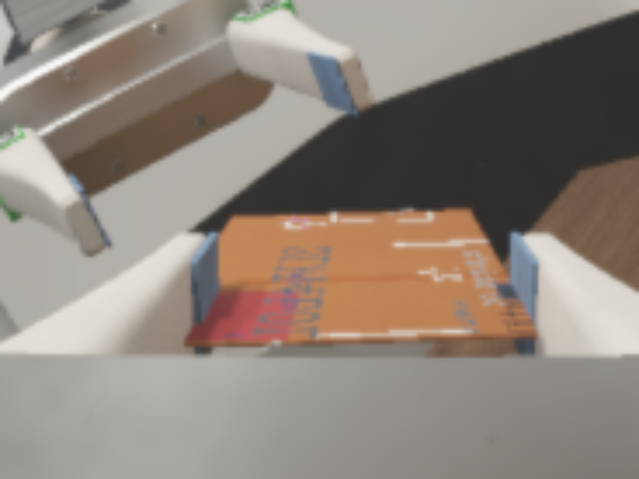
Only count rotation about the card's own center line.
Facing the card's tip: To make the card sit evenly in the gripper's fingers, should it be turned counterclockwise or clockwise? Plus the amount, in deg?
counterclockwise, 2°

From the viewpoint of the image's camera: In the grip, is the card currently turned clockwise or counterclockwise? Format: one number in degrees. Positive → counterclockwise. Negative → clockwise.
2

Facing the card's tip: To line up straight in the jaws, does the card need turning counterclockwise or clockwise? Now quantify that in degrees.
counterclockwise, 2°
